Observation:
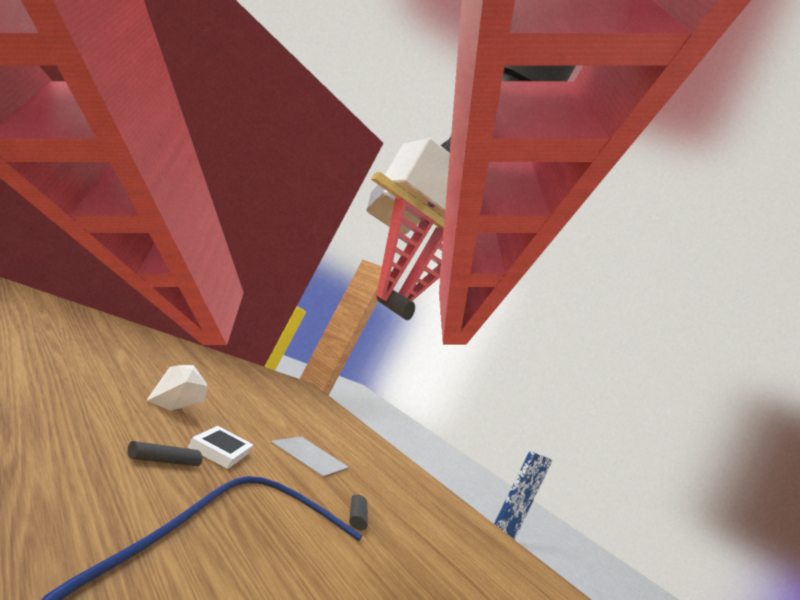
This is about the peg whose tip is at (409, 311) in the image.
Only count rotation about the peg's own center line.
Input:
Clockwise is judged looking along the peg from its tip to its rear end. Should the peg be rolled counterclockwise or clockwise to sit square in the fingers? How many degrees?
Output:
Clockwise, 19°

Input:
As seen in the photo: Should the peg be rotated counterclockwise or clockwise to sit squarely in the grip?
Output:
Clockwise

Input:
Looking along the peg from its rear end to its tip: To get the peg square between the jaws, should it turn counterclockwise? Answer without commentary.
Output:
Yes
